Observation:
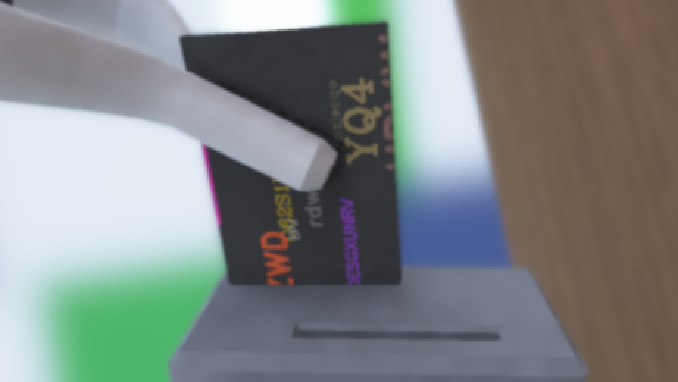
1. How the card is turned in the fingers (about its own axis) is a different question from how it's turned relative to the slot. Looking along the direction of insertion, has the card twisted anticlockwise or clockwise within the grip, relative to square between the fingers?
clockwise

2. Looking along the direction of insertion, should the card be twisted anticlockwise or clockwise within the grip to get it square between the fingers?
anticlockwise

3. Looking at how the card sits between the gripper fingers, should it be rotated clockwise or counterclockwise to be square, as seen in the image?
Counterclockwise

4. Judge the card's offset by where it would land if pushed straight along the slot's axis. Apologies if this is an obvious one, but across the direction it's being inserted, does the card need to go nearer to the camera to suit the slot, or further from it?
nearer

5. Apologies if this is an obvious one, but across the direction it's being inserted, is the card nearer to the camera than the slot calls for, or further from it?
further

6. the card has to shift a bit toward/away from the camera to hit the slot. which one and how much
toward, 12.5 mm

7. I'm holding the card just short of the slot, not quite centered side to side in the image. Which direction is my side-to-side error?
Leftward.

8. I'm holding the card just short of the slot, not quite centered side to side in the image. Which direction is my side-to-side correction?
Rightward.

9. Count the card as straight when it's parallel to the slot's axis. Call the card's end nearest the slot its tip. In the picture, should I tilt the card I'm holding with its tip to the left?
Yes

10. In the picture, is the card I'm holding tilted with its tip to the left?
No

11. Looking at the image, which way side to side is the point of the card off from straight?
Right

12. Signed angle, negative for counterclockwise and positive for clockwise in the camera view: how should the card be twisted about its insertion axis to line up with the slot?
-7°
